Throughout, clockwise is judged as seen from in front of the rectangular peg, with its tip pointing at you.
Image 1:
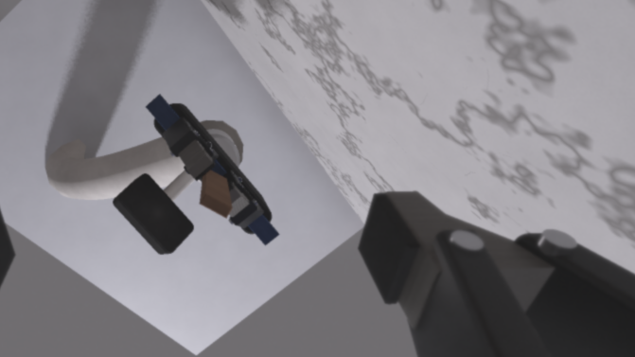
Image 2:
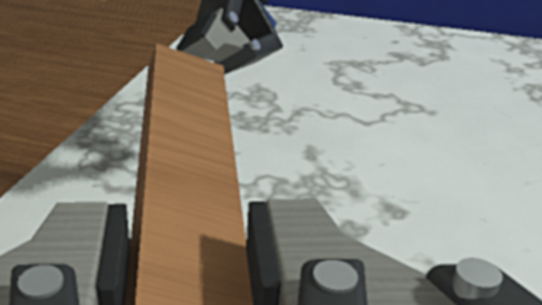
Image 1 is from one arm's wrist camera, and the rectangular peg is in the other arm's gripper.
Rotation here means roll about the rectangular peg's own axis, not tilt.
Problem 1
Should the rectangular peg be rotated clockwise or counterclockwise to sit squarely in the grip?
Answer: clockwise
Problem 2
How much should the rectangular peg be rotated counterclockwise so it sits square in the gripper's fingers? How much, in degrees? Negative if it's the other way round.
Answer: -21
